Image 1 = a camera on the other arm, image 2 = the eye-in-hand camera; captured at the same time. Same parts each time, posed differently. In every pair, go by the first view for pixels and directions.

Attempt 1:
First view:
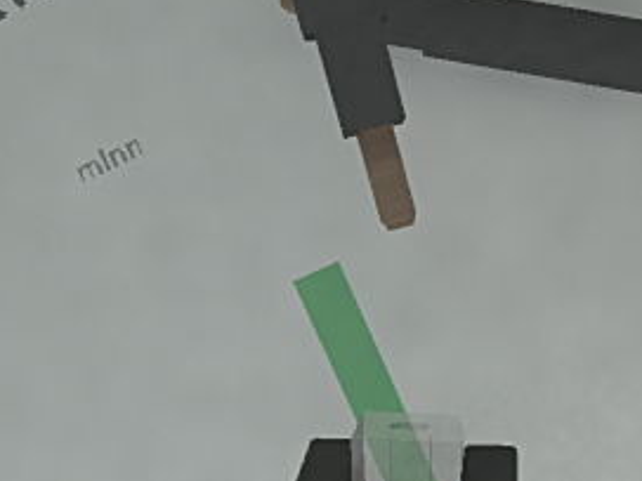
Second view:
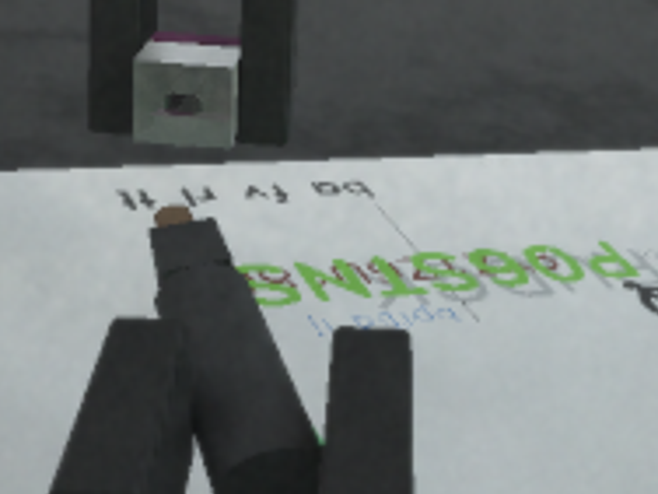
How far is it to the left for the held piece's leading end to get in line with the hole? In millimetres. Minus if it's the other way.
-1.3
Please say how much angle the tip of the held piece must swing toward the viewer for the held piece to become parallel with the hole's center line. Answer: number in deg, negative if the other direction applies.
-6.0
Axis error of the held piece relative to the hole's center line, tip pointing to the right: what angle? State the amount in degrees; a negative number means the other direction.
16.2
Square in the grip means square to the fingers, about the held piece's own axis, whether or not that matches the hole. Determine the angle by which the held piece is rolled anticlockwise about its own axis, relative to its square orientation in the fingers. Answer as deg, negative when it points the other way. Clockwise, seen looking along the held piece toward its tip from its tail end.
6.7
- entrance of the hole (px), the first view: (410, 426)

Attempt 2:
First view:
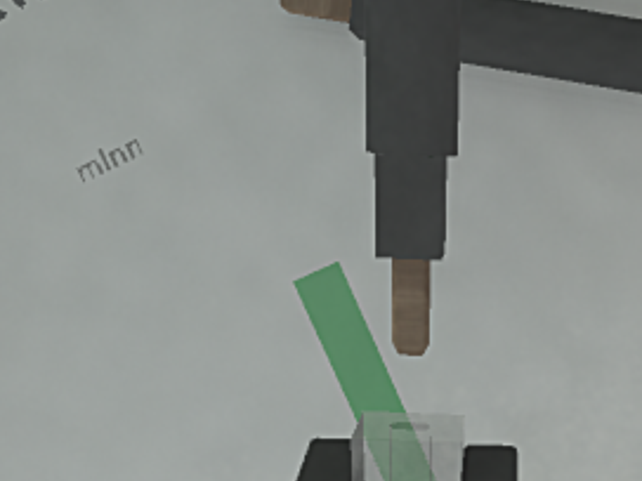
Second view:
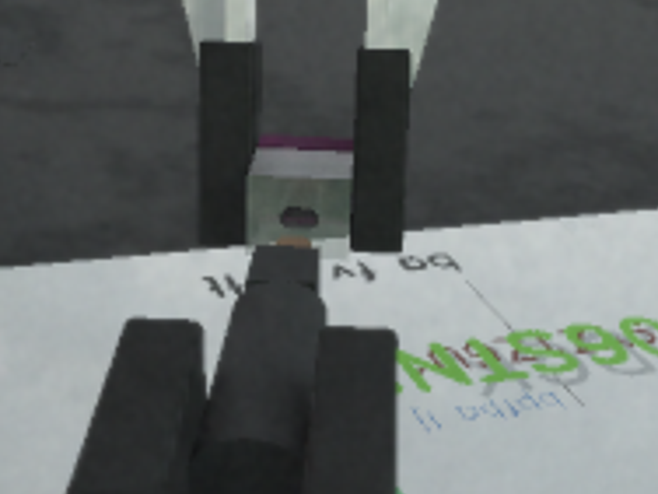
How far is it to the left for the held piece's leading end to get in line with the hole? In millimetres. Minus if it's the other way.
0.0
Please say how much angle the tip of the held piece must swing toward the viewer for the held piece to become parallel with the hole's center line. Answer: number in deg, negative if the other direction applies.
0.0
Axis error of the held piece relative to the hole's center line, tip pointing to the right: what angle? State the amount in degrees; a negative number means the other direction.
0.0
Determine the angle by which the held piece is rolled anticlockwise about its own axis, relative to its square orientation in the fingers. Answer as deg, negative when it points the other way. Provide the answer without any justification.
0.0
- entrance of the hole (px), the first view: (410, 426)

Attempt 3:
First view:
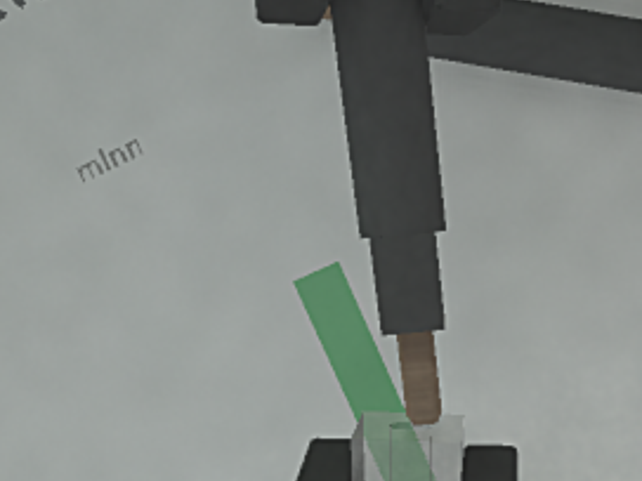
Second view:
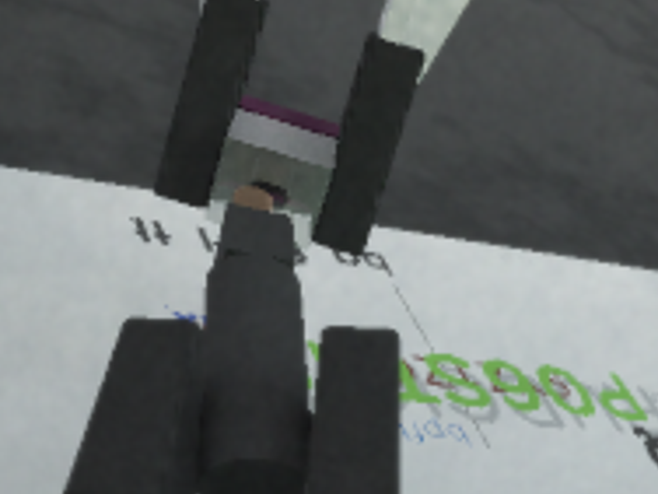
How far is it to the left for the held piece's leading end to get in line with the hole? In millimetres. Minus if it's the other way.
2.1
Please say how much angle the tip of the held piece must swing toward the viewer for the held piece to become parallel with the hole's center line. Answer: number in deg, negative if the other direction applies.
-5.4
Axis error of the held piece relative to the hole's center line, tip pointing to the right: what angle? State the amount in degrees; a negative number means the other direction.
7.1
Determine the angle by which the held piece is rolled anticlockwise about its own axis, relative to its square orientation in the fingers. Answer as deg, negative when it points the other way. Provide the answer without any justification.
-12.6
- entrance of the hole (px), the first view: (410, 426)

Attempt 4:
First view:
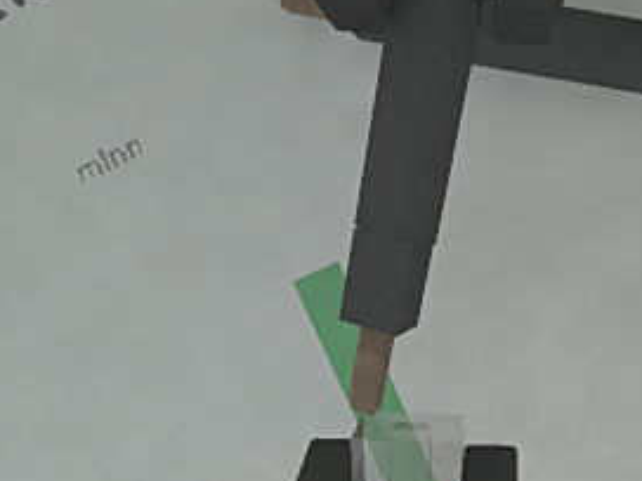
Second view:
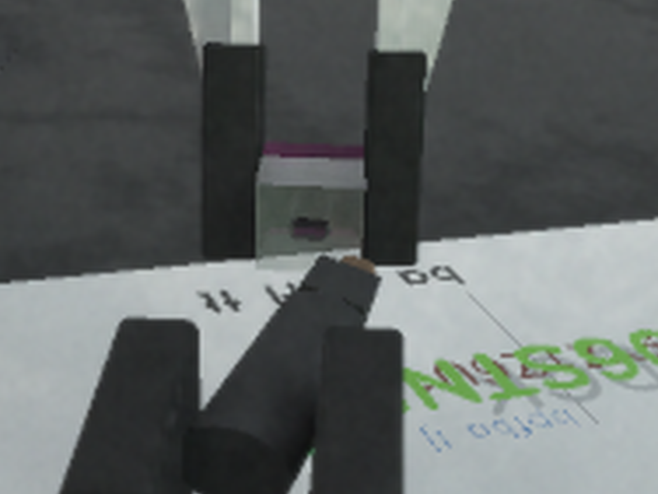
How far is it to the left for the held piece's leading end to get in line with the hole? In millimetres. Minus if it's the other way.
-6.7
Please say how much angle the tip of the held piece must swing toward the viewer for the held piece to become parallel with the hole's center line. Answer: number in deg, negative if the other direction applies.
3.4
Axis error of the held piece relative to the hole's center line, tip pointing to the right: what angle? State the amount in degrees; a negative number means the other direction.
-10.2
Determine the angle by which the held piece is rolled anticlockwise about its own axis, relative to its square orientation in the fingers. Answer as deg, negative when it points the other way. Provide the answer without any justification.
-16.2
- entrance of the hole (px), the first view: (410, 426)
